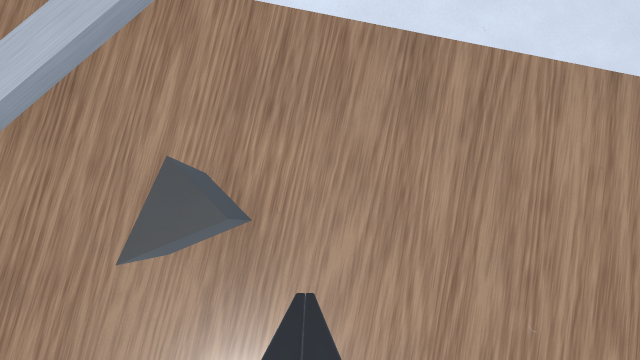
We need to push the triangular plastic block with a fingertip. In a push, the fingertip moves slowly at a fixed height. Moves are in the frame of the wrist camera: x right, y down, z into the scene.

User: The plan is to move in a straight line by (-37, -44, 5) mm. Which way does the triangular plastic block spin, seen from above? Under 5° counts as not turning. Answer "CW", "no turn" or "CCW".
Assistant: CCW

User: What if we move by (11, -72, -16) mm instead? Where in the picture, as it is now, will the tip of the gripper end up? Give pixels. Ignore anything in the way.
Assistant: (333, 127)

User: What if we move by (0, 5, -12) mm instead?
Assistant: (304, 324)

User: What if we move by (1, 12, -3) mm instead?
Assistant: (307, 331)
